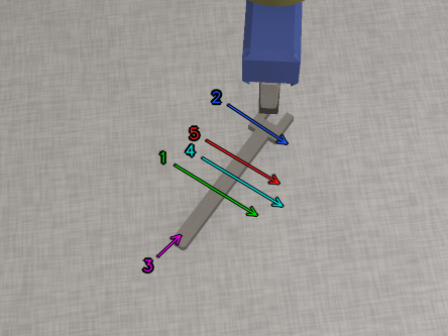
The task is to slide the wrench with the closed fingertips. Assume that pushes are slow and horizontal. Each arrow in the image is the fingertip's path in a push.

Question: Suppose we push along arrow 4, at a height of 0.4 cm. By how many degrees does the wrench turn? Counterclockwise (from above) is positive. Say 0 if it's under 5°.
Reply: 32
